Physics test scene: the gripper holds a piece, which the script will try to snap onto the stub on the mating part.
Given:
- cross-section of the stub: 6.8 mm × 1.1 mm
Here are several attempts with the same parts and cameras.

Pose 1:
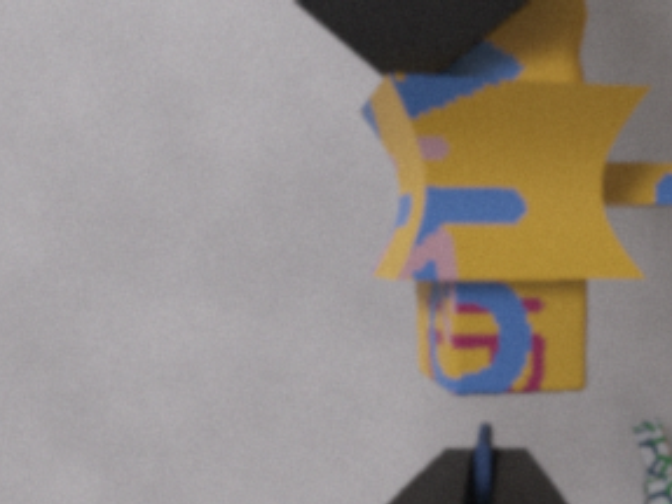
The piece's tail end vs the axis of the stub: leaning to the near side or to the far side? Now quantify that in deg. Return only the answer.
Far side, 7 degrees

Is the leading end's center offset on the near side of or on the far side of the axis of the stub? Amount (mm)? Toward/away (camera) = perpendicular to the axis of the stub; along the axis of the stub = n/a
Far side, 0.8 mm

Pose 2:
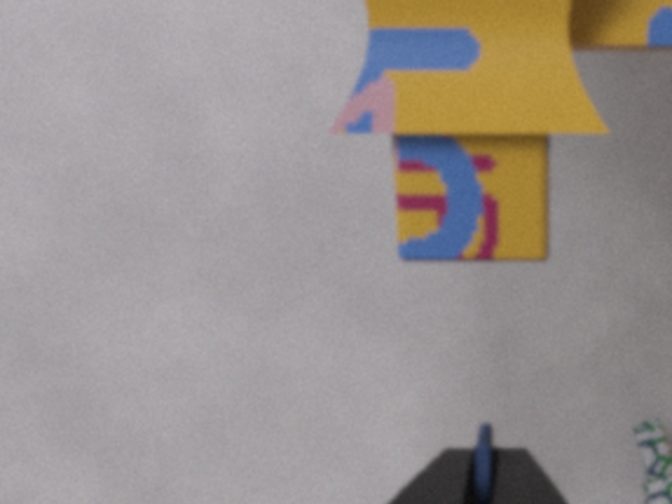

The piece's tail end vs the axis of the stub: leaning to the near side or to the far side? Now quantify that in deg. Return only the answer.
0 degrees

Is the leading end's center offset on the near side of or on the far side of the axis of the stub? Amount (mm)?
0.0 mm

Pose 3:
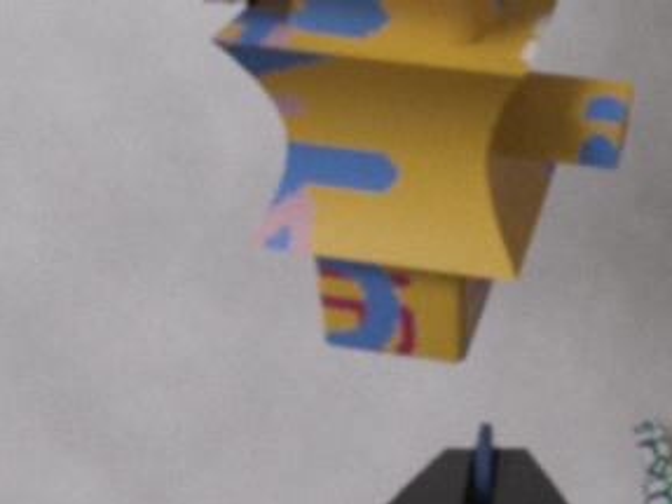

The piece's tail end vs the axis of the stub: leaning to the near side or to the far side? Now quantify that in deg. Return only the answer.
Near side, 23 degrees
